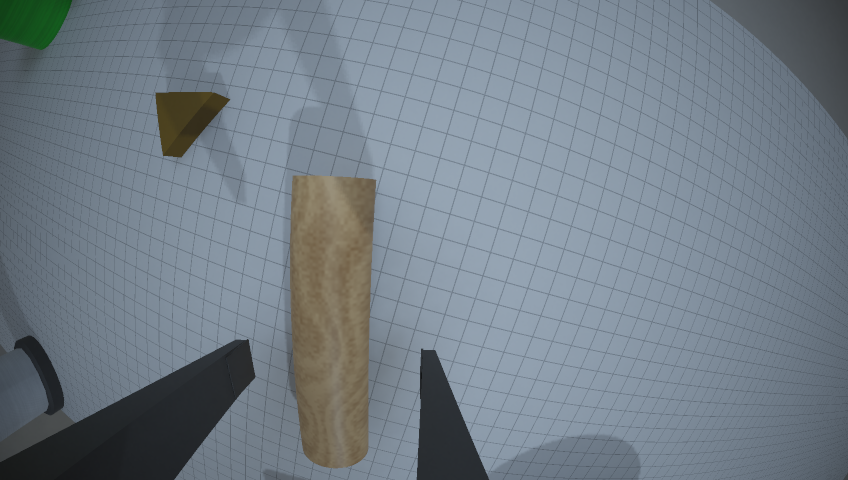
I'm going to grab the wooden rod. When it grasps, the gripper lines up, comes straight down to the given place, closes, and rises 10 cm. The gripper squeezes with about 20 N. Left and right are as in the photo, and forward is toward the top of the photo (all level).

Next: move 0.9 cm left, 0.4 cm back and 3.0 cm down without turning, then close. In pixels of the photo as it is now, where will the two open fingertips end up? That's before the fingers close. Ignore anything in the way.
[265, 336] and [402, 343]

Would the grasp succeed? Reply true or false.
false

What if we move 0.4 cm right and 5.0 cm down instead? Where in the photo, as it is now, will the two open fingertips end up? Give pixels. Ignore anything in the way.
[303, 316] and [431, 319]

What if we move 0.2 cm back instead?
[252, 362] and [421, 373]
